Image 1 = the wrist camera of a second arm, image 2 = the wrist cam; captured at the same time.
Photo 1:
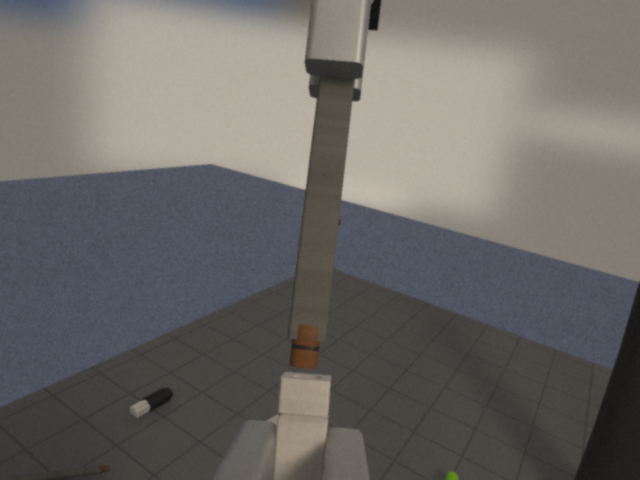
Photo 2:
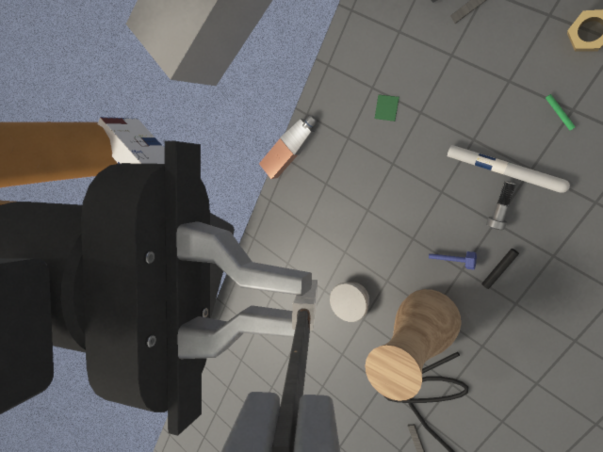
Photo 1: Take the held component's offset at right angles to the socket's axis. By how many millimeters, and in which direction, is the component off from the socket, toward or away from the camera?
0.9 mm away from the camera
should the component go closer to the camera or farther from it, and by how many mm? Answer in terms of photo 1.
closer to the camera, 0.9 mm
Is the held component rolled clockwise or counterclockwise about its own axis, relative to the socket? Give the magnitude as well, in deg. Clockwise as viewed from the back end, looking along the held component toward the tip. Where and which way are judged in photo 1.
counterclockwise, 8.5°
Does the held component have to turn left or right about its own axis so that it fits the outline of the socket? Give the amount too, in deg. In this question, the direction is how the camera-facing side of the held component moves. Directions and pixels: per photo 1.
left, 8.5°
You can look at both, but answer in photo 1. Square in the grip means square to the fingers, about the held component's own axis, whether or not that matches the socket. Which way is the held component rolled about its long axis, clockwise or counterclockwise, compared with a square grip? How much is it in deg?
counterclockwise, 8.5°
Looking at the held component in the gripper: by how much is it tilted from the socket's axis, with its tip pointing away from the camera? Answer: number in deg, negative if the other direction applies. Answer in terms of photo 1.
-0.5
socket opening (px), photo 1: (306, 376)
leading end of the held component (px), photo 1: (303, 366)
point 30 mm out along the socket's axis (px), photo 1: (317, 230)
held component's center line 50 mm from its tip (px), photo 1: (330, 134)
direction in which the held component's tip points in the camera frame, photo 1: [-0.12, 0.98, -0.14]
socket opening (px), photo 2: (302, 316)
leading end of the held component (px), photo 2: (305, 315)
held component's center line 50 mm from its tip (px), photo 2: (293, 391)
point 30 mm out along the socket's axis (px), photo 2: (295, 350)
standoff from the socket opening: 1.7 mm
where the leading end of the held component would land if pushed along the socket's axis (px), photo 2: (305, 314)
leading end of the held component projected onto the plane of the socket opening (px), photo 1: (302, 375)
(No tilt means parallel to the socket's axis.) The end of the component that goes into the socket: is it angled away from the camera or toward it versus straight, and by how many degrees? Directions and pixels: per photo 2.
Toward the camera, 2.3°
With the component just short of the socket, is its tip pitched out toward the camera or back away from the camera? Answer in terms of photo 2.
Out toward the camera
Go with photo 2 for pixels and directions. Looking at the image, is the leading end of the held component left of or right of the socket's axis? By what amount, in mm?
right, 0.7 mm
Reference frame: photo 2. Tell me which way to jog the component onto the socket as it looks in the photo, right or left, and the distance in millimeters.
Left, 0.7 millimeters
